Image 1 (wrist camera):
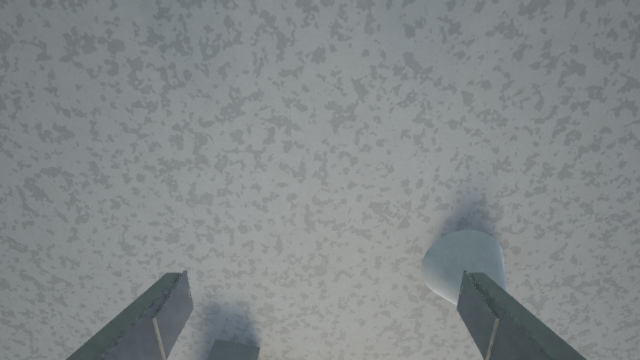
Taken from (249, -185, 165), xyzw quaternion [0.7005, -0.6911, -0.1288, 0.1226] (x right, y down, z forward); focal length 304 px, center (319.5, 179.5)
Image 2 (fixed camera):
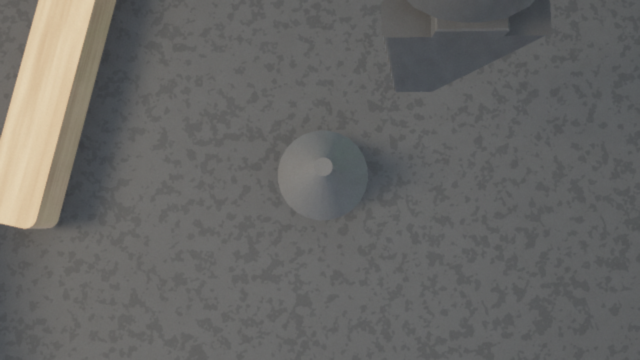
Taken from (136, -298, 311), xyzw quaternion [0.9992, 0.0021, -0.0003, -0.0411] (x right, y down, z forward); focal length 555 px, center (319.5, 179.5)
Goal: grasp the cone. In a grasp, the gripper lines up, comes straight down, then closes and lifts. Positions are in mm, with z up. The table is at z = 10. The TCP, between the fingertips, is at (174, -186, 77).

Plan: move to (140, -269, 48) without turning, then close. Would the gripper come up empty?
No
